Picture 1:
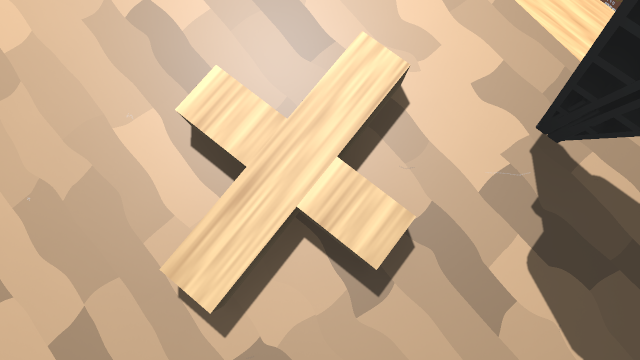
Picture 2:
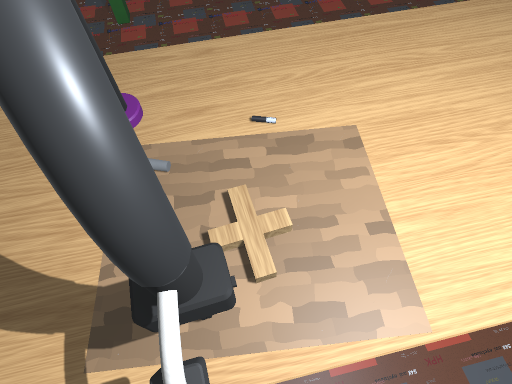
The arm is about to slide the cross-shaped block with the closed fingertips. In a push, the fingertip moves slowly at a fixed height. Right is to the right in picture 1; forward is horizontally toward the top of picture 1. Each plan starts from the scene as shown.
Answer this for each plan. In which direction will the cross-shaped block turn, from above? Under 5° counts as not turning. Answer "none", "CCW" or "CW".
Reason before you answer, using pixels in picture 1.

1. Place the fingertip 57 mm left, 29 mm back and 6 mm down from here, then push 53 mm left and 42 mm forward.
Center of mass: [293, 167]
Path: [434, 187] to [323, 104]
Looking along the push, its line passes 34 mm right of the center of mass.
Pushing on the right turns it counterclockwise.
Answer: CCW

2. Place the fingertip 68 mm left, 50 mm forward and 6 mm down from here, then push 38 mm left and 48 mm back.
Center of mass: [293, 167]
Path: [403, 37] to [331, 125]
Looking along the push, its line passes 1 mm left of the center of mass.
That leaves almost no lever to turn it.
Answer: none

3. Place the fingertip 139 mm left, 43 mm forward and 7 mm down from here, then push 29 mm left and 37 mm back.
Center of mass: [293, 167]
Path: [266, 50] to [206, 118]
Looking along the push, its line passes 51 mm right of the center of mass.
Pushing on the right turns it counterclockwise.
Answer: CCW

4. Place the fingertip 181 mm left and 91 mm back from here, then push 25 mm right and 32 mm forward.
Center of mass: [293, 167]
Path: [159, 327] to [221, 252]
The line of the push goes through the center of mass.
That leaves almost no lever to turn it.
Answer: none

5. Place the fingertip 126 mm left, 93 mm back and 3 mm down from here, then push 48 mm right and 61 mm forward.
Center of mass: [293, 167]
Path: [286, 330] to [391, 193]
Looking along the push, its line passes 44 mm right of the center of mass.
Pushing on the right turns it counterclockwise.
Answer: CCW

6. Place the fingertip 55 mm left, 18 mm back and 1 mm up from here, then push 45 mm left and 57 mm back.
Center of mass: [293, 167]
Path: [441, 160] to [347, 286]
Looking along the push, its line passes 53 mm left of the center of mass.
Pushing on the left turns it clockwise.
Answer: CW

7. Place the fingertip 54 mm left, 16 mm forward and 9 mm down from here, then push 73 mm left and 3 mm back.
Center of mass: [293, 167]
Path: [431, 102] to [289, 107]
Looking along the push, its line passes 32 mm right of the center of mass.
Pushing on the right turns it counterclockwise.
Answer: CCW

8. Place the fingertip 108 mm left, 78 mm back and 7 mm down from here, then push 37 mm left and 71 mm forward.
Center of mass: [293, 167]
Path: [326, 294] to [250, 144]
Looking along the push, its line passes 13 mm left of the center of mass.
Pushing on the left turns it clockwise.
Answer: CW
